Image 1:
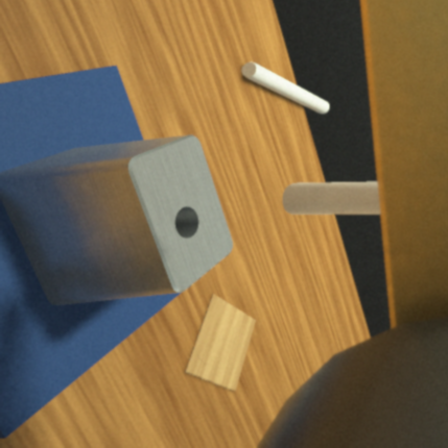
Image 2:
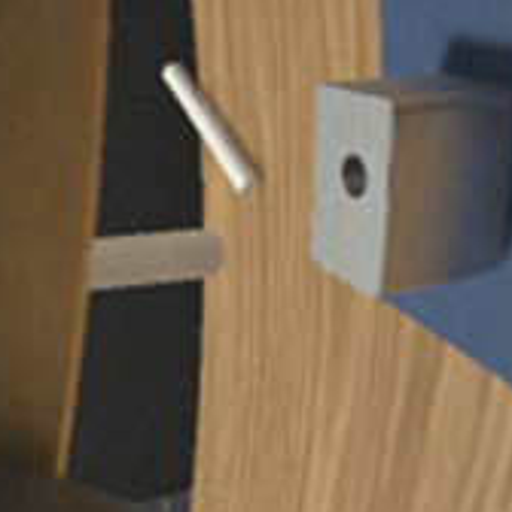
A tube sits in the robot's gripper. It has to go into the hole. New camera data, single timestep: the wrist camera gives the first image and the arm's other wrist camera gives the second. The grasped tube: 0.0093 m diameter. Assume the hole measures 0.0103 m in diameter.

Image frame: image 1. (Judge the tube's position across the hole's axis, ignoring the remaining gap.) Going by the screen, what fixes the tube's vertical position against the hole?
Bring it lower
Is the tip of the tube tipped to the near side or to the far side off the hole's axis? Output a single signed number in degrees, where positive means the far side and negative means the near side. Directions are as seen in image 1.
2.7
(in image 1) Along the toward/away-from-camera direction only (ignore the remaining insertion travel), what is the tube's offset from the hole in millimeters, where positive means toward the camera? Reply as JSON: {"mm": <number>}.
{"mm": 13.9}
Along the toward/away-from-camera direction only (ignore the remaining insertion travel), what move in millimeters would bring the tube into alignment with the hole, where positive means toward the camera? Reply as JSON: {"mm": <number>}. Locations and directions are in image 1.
{"mm": -13.9}
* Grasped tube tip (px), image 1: [290, 198]
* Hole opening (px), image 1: [187, 222]
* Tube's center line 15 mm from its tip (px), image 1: [339, 198]
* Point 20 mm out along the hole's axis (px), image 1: [247, 215]
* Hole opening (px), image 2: [354, 176]
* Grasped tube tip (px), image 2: [214, 252]
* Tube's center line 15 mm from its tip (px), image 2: [147, 258]
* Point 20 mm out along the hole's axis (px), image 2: [282, 185]
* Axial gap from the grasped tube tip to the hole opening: 42.5 mm
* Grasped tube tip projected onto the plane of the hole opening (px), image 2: [381, 226]
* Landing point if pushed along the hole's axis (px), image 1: [151, 214]
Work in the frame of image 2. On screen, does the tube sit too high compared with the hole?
No
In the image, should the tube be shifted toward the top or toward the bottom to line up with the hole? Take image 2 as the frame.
Toward the top
